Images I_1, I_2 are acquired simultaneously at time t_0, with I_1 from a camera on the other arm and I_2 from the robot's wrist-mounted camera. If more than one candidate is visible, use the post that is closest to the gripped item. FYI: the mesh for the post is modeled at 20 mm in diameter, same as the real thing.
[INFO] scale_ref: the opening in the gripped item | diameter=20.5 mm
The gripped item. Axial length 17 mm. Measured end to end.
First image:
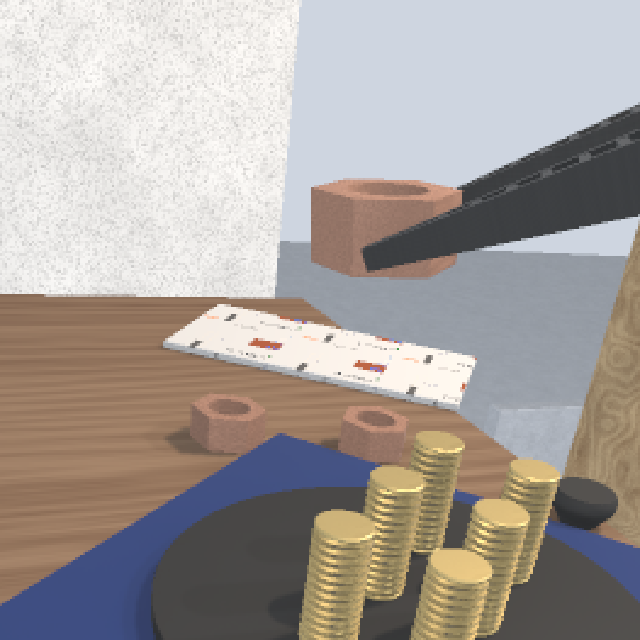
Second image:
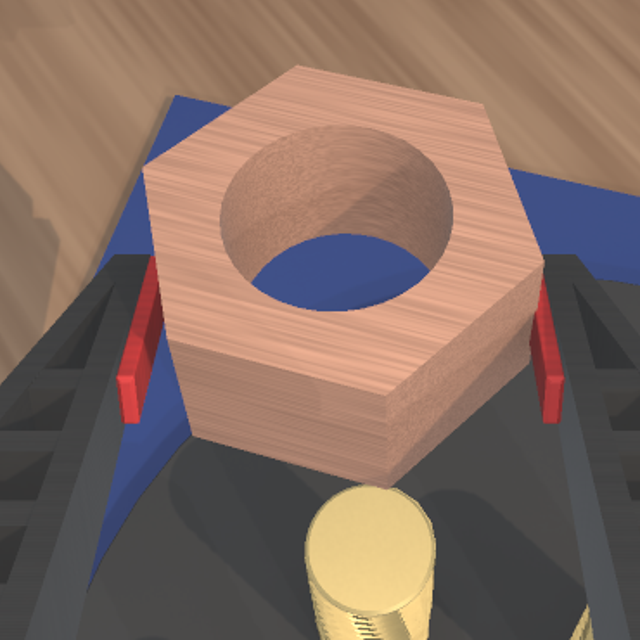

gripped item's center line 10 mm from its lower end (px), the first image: (386,220)
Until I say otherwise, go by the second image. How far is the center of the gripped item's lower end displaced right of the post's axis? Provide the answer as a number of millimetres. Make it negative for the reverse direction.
-1.8
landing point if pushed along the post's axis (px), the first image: (344,526)
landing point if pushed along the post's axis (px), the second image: (358,546)
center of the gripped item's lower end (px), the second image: (343,318)
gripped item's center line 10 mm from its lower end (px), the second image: (339,258)
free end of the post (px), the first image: (345,524)
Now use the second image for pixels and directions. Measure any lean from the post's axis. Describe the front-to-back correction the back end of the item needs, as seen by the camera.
Leaning toward the camera
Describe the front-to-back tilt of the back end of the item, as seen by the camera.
Leaning away from the camera
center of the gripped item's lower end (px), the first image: (384,263)
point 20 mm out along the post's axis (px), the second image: (368,502)
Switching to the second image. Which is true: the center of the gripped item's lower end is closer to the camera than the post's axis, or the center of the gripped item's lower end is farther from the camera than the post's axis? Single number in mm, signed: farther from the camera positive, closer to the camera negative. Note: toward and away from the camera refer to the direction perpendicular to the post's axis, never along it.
0.2
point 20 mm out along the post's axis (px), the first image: (354,463)
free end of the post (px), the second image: (370,547)
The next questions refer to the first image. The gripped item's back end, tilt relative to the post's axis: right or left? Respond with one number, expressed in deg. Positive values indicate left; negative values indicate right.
6.4
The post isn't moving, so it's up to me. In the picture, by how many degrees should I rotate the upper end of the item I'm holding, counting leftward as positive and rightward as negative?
-6.4°
